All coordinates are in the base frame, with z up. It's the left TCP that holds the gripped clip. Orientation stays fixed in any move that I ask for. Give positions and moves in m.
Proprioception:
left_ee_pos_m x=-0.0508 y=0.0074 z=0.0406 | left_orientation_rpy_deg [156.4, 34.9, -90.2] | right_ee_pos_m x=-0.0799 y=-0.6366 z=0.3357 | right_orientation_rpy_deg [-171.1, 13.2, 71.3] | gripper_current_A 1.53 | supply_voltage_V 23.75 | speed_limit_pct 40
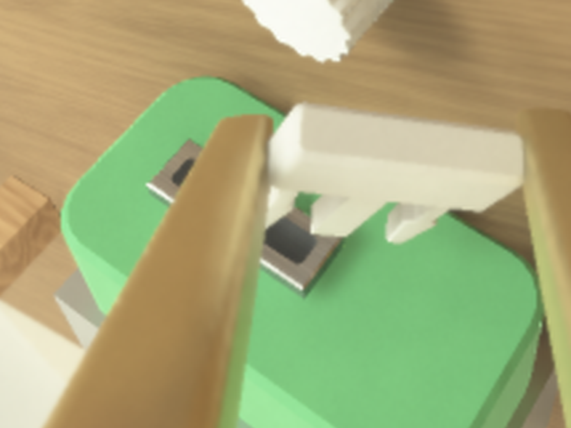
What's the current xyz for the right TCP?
x=-0.0799 y=-0.6366 z=0.3357
